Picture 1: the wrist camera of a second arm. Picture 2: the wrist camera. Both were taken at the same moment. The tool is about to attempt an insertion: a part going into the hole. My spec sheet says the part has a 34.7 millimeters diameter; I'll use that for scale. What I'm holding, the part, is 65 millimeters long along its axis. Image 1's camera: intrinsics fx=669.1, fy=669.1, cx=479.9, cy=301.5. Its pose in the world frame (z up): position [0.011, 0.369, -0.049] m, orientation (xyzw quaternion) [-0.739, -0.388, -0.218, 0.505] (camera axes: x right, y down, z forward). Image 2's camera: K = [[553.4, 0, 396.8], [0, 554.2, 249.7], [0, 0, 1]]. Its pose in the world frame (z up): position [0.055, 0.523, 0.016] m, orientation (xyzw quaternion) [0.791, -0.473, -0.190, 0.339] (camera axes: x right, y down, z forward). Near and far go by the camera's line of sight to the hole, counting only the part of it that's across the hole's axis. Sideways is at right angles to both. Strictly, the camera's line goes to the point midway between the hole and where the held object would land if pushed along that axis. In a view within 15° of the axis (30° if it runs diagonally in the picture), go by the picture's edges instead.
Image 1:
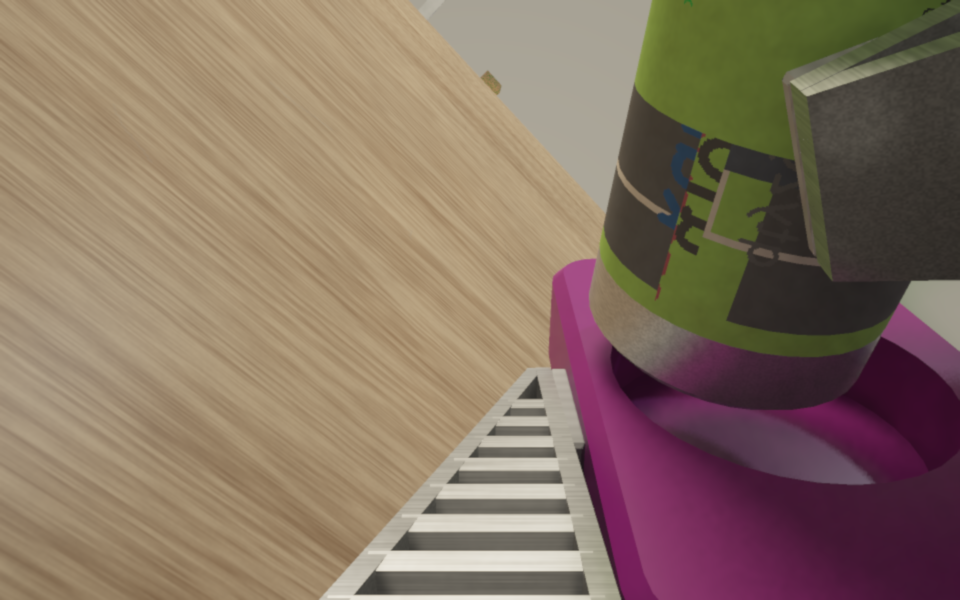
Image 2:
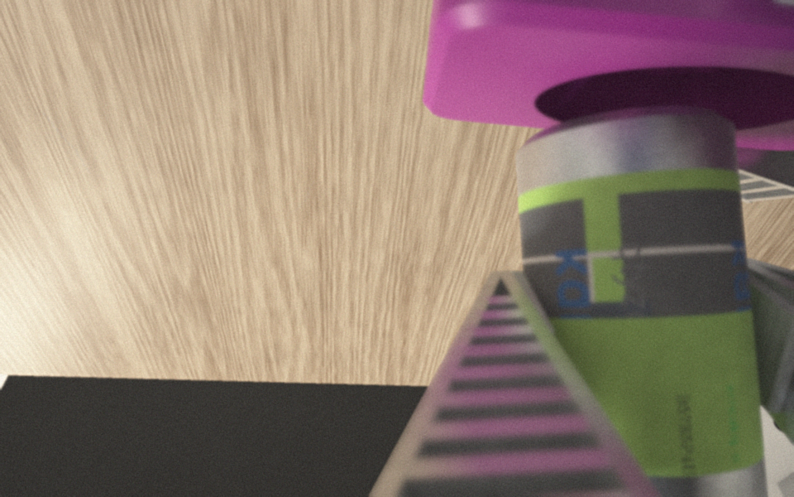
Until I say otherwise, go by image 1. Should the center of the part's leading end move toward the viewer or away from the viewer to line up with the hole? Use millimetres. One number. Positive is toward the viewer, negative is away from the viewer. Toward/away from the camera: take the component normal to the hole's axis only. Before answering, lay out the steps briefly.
Image 1: leading end at x=715, y=328, hole at x=774, y=372
Image 2: leading end at x=616, y=134, hole at x=666, y=107
Let g be the gap along the axis, d the offset away from image 1's camera, and s the offset to the right in image 1
s ≈ -8.1 mm
In image 1 it looks 3.8 mm out along the axis: 0.87 g + 0.5 d + 0.02 s = 3.8
In image 2 it looks 4.4 mm out along the axis: 0.97 g - 0.18 d - 0.16 s = 4.4
Solving: g = 3.5 mm, d = 1.8 mm
Final answer: +1.8
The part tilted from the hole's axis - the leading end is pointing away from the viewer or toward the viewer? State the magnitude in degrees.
Away, 6 degrees
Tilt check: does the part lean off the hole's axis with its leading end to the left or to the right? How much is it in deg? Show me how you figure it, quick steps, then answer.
Leading end at x=715, y=328
30 mm back along its center line: x=795, y=107
If it were straight, that would be at x=758, y=96
The difference has a component of 40.1 px to the right
At about 9.77 px/mm, that's 40.1 / 9.77 = 4.1 mm
Its rear end leans asin(4.1 / 30) = 8° that way, so its leading end points to the left
Final answer: Left, 8 degrees
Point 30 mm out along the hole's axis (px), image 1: x=829, y=138
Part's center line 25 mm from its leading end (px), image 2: x=628, y=279
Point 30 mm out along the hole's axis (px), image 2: x=647, y=292
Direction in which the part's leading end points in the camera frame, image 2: [-0.05, -1.00, 0.06]
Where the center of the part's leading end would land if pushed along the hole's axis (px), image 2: x=619, y=113
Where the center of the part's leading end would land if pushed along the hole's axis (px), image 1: x=711, y=351
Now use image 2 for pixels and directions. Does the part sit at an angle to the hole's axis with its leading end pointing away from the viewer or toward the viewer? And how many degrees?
Away, 1 degree
